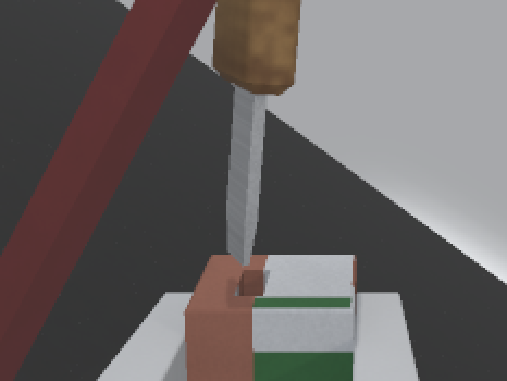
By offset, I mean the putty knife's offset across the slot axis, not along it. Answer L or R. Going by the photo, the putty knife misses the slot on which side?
L

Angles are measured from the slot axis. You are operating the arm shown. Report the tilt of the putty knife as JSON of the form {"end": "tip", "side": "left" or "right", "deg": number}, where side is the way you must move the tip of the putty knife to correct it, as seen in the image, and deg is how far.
{"end": "tip", "side": "right", "deg": 6}

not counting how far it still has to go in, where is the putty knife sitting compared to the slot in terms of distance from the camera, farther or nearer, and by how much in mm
farther, 3 mm

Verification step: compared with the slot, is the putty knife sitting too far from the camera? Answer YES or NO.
YES
